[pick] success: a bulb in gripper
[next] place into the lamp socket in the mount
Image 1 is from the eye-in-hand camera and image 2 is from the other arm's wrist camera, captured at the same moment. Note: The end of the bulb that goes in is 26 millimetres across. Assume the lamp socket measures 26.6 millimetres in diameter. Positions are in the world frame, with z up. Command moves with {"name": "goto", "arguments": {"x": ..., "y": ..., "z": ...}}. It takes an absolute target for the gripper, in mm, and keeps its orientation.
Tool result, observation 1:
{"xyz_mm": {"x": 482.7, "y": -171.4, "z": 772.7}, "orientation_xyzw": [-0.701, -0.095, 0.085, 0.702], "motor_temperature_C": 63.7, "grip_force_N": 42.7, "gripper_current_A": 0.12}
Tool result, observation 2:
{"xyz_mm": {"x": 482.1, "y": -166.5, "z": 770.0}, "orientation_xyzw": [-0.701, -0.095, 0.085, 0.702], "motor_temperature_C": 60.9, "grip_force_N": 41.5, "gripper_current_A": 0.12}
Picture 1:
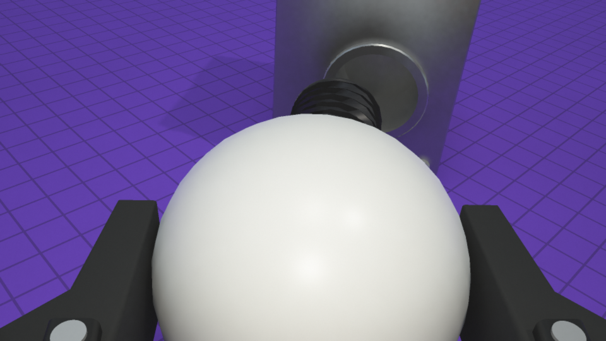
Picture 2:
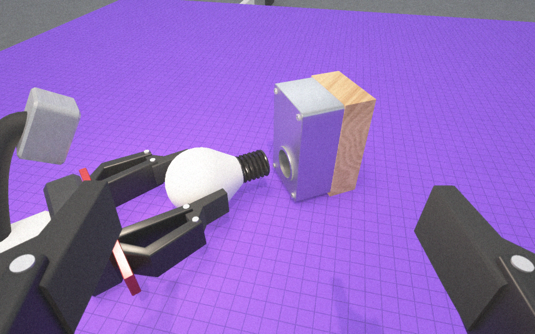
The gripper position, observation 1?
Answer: {"x": 482.7, "y": -171.4, "z": 772.7}
